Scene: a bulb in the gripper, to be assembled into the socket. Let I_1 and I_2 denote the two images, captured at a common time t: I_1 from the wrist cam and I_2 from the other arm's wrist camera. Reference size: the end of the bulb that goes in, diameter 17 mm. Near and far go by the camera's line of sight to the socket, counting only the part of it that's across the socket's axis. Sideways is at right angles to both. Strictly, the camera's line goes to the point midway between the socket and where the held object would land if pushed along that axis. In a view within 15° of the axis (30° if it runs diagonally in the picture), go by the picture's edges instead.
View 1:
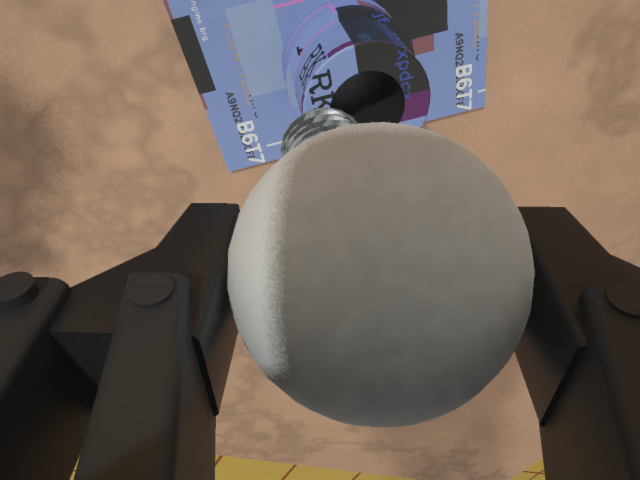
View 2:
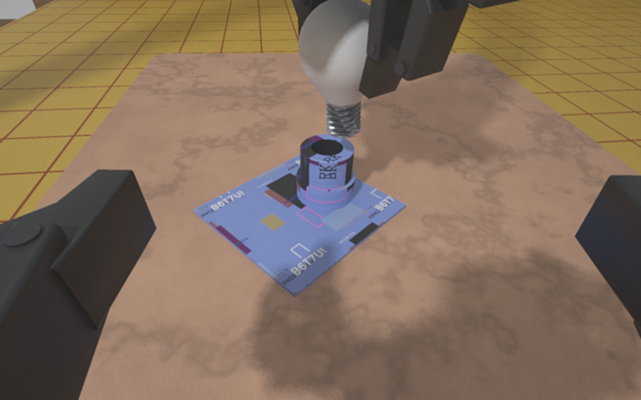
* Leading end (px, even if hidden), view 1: [321, 146]
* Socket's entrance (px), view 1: [367, 109]
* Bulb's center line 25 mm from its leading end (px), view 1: [350, 214]
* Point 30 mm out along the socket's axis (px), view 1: [404, 179]
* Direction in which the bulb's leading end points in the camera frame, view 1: [-0.17, -0.58, 0.80]
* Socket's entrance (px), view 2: [327, 147]
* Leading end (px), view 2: [343, 130]
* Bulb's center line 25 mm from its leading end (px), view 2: [343, 81]
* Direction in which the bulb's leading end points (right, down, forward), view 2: [0.04, 0.77, 0.64]
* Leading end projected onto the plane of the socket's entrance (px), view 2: [341, 158]
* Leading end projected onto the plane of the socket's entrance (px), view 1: [310, 111]

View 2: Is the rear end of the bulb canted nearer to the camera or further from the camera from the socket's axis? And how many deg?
1.0 deg nearer

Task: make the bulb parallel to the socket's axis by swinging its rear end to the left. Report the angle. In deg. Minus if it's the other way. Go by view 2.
-4.0

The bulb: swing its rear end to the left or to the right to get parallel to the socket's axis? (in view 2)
Right

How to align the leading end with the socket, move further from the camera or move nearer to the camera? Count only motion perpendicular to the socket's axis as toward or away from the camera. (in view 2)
Further

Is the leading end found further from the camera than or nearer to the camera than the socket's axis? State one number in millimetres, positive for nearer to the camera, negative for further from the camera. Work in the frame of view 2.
+10.3
